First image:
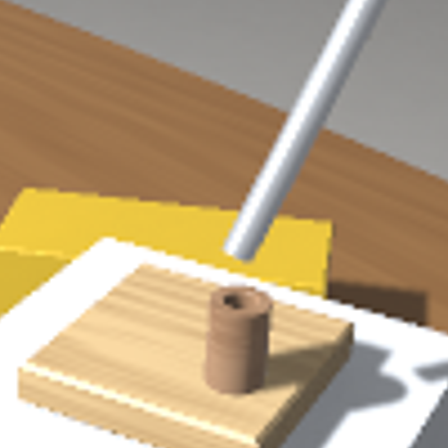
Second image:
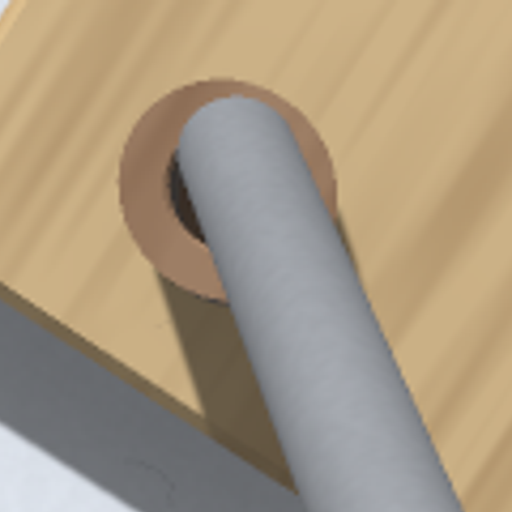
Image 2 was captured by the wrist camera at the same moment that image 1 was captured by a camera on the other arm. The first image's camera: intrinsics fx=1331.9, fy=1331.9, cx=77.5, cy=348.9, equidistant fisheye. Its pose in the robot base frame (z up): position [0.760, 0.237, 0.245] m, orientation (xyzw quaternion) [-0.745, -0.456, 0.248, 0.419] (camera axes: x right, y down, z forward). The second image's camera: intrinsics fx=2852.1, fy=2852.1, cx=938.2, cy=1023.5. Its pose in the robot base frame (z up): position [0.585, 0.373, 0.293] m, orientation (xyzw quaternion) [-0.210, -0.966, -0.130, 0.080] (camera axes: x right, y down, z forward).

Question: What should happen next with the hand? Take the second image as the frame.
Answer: Tilt the gripped pipe's top 9° to the left and 25° toward the top of the picture, pivoting on its lower end. Move the gripped pipe 0.8 mm to the left and 1.3 mm toward the bottom of the picture. Then push it straight in.
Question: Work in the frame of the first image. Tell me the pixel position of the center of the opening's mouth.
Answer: (241, 300)
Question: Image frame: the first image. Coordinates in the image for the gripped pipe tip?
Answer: (237, 254)
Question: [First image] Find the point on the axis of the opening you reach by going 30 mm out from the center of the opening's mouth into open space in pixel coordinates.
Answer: (253, 151)
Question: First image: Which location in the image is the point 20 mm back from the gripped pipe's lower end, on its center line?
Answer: (287, 157)
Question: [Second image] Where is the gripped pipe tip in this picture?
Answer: (237, 154)
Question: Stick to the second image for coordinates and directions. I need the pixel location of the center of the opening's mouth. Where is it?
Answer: (228, 191)
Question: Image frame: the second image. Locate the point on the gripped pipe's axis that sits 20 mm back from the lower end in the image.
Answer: (303, 315)
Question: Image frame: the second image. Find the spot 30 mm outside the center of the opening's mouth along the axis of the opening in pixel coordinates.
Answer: (210, 150)
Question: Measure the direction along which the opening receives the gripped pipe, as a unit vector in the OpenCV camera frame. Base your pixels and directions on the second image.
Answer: [-0.21, -0.22, 0.95]
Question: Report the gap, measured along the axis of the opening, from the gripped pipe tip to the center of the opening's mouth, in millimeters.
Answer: 9.2
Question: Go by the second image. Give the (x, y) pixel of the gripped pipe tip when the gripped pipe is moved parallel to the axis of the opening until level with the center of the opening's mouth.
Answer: (242, 167)
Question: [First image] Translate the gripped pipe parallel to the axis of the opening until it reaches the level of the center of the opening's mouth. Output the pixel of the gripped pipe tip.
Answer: (233, 298)
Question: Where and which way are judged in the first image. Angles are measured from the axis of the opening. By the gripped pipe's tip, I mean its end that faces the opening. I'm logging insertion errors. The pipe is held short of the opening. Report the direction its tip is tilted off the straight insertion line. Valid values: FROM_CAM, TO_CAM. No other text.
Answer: TO_CAM
